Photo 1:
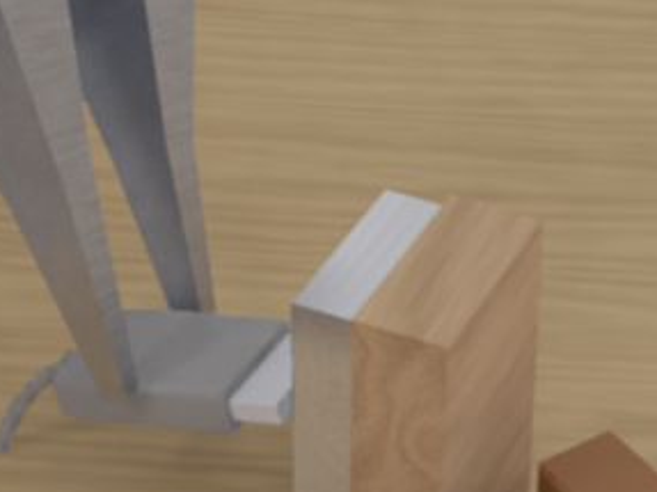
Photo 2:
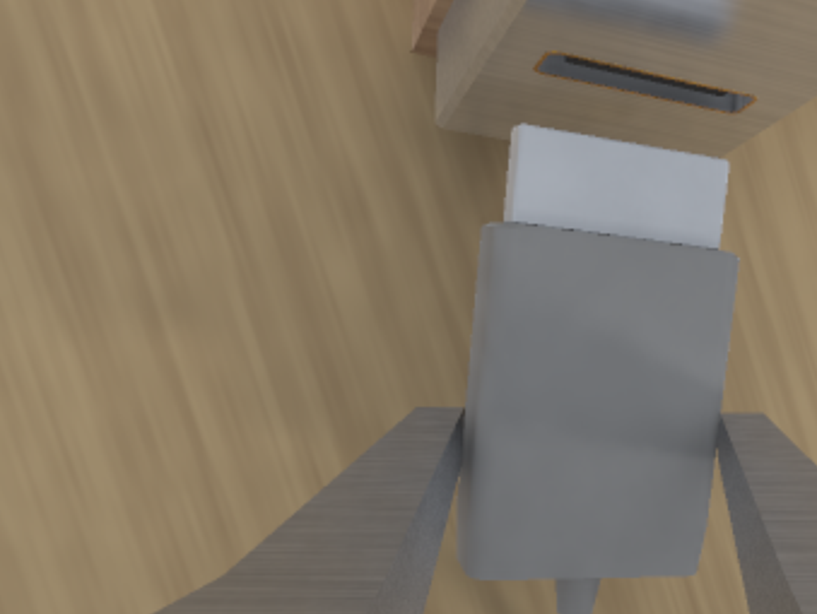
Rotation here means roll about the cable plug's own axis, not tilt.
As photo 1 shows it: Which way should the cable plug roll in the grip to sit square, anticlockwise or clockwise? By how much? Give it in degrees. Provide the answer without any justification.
clockwise, 17.8 degrees
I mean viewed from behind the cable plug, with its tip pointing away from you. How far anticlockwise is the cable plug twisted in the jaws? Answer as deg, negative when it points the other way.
-17.8
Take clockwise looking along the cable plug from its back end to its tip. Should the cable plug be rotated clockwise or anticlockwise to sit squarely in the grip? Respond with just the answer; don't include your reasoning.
anticlockwise
